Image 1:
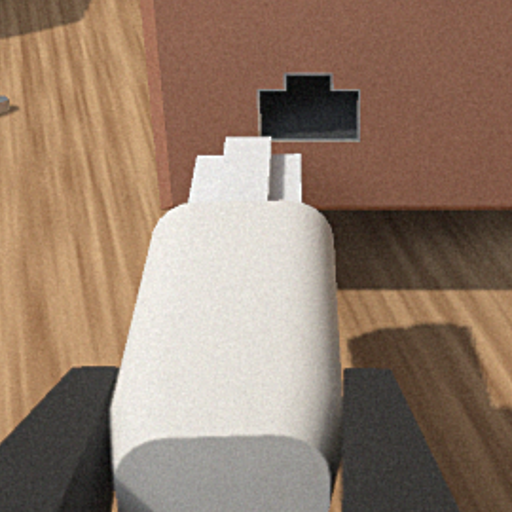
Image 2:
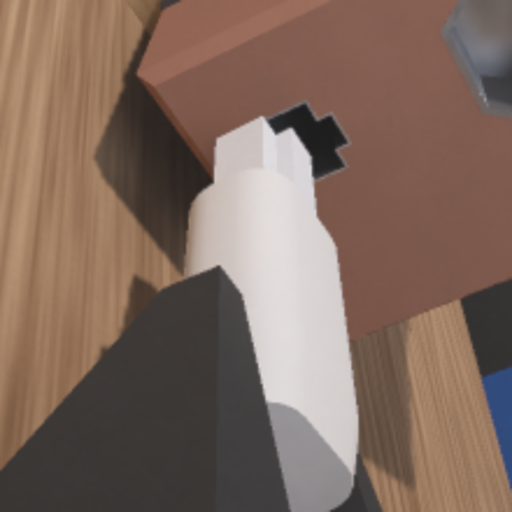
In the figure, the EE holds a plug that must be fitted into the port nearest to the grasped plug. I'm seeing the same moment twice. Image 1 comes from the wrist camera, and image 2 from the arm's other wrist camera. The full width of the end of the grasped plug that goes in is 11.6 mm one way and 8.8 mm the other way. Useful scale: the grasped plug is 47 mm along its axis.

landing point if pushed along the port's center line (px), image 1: (257, 129)
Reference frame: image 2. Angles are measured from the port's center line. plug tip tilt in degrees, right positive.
-5.2
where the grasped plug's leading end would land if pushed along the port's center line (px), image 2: (269, 115)
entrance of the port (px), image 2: (304, 144)
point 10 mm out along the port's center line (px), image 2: (301, 186)
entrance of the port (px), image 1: (309, 115)
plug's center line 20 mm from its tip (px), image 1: (241, 281)
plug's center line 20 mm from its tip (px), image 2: (265, 261)
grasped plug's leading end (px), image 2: (262, 160)
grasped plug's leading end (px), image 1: (250, 179)
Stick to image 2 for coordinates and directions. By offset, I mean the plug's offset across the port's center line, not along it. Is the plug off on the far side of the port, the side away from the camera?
No
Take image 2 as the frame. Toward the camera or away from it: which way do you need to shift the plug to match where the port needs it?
Away
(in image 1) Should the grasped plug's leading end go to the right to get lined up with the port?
yes
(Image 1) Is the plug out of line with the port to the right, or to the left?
left
